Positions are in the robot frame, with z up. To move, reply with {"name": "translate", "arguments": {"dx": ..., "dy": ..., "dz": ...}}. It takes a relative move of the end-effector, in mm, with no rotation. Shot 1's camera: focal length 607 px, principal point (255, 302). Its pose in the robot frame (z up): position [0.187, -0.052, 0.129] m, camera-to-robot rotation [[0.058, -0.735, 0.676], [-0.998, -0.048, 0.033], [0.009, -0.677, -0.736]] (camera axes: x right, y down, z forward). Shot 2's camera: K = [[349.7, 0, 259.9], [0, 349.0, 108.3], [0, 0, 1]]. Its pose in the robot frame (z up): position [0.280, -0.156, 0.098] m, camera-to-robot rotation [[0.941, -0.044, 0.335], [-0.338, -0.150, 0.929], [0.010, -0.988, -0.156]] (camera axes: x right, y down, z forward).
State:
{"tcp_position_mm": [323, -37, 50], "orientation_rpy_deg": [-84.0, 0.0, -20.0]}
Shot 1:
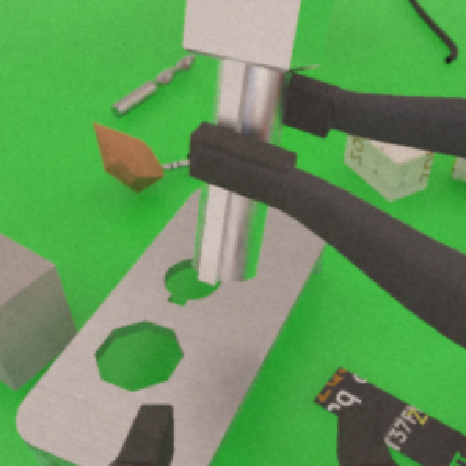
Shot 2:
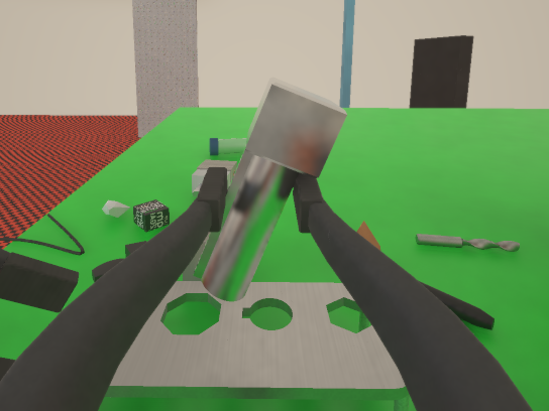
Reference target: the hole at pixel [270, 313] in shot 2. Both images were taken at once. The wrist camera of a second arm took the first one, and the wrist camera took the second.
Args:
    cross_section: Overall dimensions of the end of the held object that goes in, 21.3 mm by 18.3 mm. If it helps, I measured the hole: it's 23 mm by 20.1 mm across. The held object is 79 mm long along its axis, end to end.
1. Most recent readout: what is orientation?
[-84.0, 0.0, -20.0]
